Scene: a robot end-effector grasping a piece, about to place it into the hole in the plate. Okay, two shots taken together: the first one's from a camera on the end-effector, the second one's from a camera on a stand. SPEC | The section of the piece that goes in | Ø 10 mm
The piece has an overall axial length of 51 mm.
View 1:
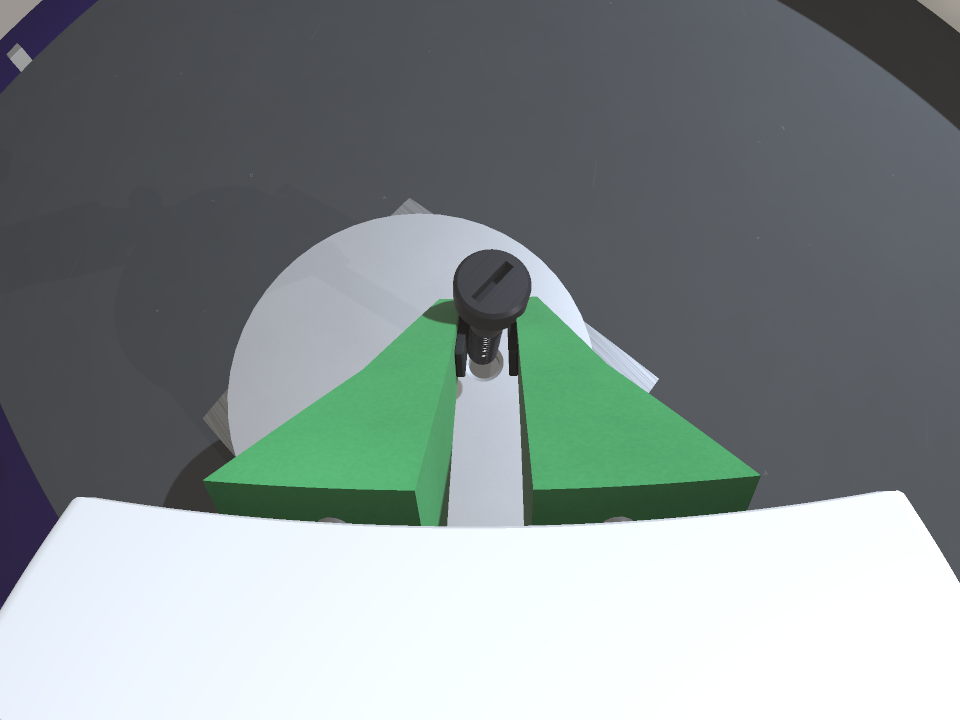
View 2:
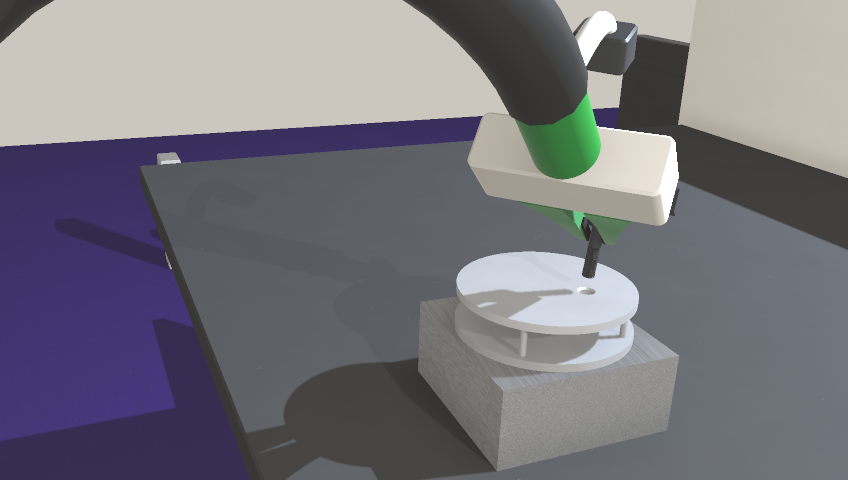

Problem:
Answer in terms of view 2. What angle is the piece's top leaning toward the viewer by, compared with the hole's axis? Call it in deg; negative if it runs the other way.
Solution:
1
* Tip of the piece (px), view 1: (482, 351)
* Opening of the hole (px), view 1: (483, 362)
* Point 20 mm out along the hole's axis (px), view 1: (481, 343)
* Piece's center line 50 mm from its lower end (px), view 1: (492, 283)
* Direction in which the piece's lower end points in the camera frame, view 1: [-0.03, 0.31, 0.95]
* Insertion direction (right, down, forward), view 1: [0.06, 0.31, 0.95]
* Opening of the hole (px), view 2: (586, 290)
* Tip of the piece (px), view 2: (588, 275)
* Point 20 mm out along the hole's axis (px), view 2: (589, 266)
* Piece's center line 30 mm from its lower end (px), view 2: (596, 239)
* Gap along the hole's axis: 12.4 mm
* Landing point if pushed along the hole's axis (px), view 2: (586, 290)
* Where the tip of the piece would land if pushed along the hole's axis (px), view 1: (483, 362)
